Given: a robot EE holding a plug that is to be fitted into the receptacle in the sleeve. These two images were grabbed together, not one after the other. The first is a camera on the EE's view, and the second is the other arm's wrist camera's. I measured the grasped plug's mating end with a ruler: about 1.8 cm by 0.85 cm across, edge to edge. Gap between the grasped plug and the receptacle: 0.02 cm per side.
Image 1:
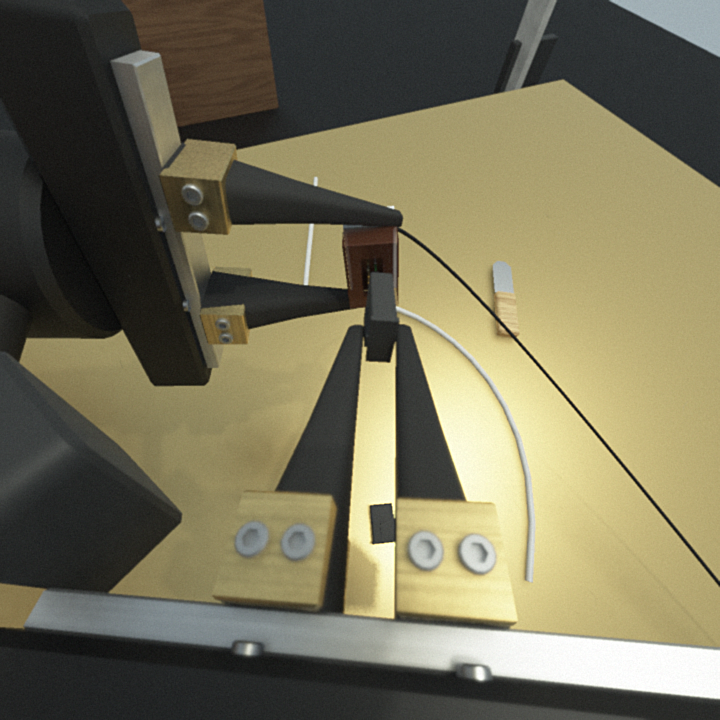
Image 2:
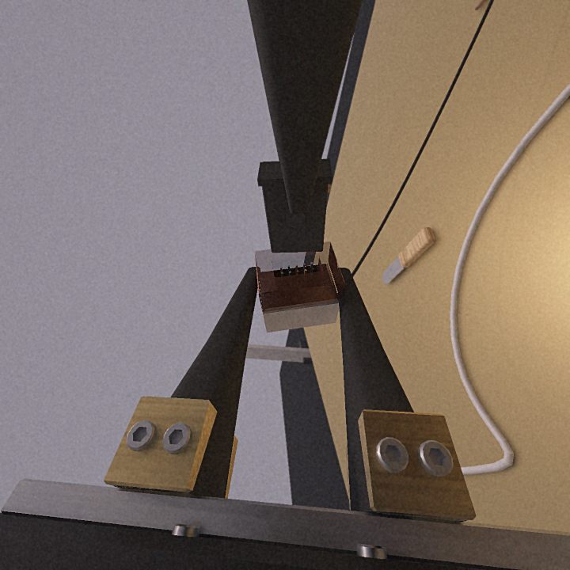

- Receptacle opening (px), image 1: (372, 278)
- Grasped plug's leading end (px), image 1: (378, 292)
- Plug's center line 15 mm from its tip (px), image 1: (379, 317)
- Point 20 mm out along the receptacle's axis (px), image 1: (373, 310)
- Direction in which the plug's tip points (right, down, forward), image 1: [0.00, -0.74, 0.67]
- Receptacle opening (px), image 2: (297, 265)
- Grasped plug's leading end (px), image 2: (297, 244)
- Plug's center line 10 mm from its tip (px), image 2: (296, 222)
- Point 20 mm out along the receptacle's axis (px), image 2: (296, 223)
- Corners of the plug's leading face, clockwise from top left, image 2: (272, 236), (321, 235), (323, 252), (271, 253)
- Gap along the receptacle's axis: 8.9 mm
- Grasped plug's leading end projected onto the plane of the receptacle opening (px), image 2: (297, 261)
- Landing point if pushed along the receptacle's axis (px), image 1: (377, 278)
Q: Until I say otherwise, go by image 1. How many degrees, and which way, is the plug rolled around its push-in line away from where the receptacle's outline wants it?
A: 9.3° clockwise.
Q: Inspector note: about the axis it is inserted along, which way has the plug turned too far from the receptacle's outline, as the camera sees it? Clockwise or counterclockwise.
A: clockwise
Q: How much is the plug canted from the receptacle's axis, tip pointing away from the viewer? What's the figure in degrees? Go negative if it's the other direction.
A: 0.9
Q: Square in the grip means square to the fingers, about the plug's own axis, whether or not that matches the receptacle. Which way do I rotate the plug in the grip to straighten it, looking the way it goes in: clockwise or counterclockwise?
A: counterclockwise
